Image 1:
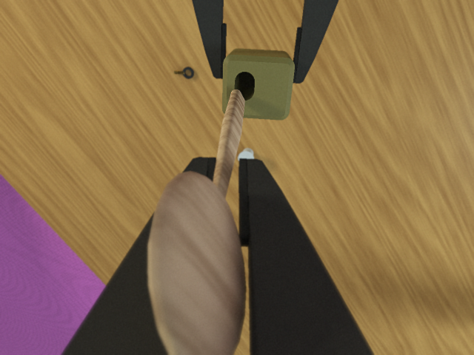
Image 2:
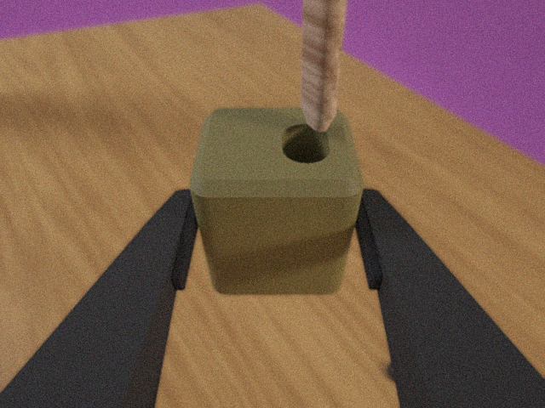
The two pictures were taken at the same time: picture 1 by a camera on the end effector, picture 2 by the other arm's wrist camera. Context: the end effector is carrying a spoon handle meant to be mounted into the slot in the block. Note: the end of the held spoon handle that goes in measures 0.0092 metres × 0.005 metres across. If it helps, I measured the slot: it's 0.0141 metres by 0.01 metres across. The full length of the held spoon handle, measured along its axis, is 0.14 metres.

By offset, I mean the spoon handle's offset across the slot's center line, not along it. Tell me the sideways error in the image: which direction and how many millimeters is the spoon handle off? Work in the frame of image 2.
Right, 2 mm
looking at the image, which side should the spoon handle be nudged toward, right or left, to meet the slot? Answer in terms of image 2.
left
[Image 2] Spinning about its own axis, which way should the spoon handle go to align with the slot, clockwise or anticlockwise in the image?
It should go clockwise.
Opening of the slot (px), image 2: (305, 142)
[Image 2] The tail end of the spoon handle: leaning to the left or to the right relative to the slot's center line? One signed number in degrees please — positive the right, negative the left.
-1
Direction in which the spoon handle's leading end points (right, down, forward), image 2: [0.03, 0.71, 0.70]
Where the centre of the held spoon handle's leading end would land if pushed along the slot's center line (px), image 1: (238, 95)
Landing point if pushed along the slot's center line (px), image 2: (316, 129)
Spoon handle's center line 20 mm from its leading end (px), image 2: (322, 32)
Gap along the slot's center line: 1 mm
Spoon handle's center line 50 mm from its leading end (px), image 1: (231, 128)
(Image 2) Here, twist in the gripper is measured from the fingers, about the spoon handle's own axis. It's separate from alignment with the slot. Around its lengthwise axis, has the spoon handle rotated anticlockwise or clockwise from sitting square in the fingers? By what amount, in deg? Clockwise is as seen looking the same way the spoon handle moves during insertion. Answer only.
Anticlockwise, 31°
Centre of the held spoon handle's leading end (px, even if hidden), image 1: (238, 96)
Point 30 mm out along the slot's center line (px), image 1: (240, 100)
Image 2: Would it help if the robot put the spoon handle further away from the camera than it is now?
No
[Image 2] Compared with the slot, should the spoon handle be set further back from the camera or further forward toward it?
Further forward
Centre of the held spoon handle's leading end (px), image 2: (317, 125)
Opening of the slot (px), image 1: (244, 86)
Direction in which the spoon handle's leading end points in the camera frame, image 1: [0.05, -0.45, 0.89]
